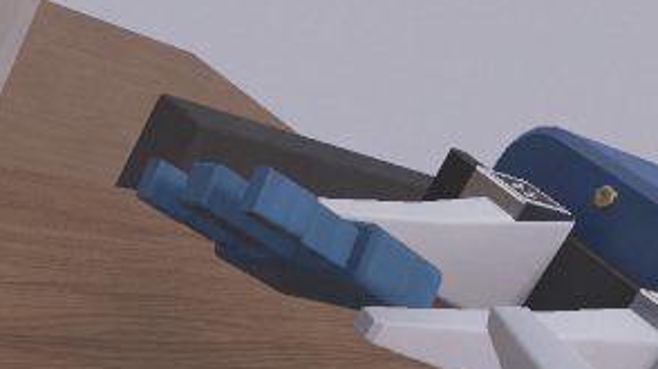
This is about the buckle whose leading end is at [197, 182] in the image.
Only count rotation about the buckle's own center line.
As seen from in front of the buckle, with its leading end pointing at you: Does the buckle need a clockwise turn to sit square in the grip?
yes
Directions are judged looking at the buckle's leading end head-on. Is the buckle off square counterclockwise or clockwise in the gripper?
counterclockwise
